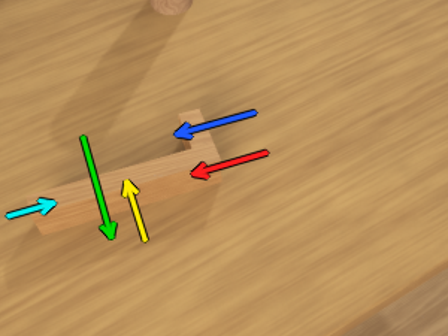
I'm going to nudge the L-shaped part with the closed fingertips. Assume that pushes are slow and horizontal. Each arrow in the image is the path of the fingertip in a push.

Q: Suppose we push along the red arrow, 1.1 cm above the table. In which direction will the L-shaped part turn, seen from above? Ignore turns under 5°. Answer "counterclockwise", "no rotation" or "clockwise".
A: no rotation
